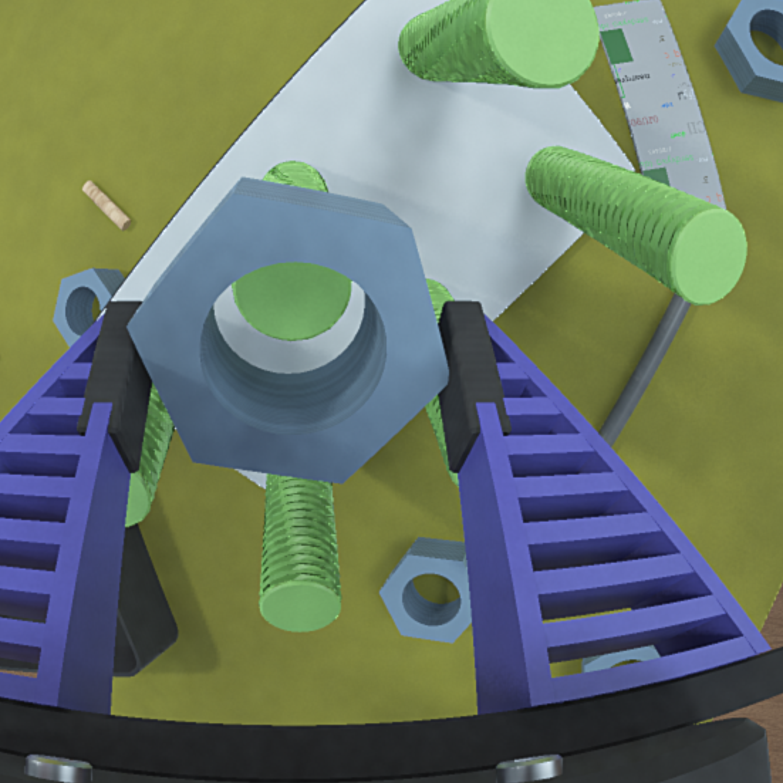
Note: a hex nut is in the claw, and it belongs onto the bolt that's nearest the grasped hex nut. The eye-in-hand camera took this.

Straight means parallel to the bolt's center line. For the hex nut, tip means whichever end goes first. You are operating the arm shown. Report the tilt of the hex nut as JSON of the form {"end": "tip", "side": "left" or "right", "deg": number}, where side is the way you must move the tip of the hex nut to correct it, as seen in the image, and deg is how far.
{"end": "tip", "side": "right", "deg": 2}
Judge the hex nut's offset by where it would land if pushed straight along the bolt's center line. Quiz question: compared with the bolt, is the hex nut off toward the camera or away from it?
Toward it
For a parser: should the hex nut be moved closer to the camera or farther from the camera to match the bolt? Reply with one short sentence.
It should be moved farther from the camera.
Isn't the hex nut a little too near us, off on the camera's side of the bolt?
Yes
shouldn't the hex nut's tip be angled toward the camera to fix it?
yes
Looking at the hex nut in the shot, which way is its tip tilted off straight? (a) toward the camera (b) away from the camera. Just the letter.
b
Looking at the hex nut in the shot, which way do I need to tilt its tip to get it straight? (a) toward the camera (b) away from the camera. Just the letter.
a
